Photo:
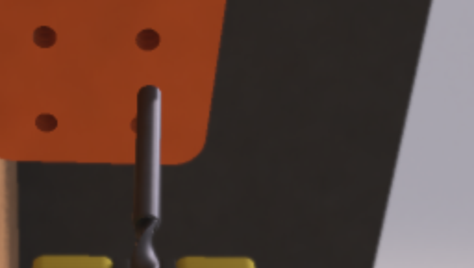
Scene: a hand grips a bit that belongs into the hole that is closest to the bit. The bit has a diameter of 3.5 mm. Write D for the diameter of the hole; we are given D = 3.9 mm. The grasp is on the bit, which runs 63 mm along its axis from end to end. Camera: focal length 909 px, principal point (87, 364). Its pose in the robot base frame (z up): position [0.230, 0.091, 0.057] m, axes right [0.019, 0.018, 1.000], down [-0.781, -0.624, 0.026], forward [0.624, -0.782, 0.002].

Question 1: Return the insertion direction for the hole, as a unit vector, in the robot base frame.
[1.00, 0.01, 0.00]

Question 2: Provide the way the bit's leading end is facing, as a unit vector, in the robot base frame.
[1.00, 0.01, 0.04]

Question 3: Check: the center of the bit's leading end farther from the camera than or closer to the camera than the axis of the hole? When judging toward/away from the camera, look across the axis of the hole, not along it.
Farther

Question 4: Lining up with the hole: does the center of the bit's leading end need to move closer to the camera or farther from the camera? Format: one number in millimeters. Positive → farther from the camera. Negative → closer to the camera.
-1

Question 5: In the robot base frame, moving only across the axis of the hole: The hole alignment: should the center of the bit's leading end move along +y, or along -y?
+y
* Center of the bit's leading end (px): (149, 93)
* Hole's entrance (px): (147, 39)
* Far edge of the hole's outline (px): (148, 50)
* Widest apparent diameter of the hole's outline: 25 px
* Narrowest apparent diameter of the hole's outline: 22 px
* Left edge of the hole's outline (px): (135, 40)
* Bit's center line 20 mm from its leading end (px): (147, 182)
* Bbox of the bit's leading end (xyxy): [137, 83, 161, 103]
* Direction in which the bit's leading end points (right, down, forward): [0.06, -0.79, 0.62]
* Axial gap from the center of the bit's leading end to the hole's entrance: 12 mm
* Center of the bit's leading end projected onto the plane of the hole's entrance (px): (147, 47)
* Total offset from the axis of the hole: 1 mm
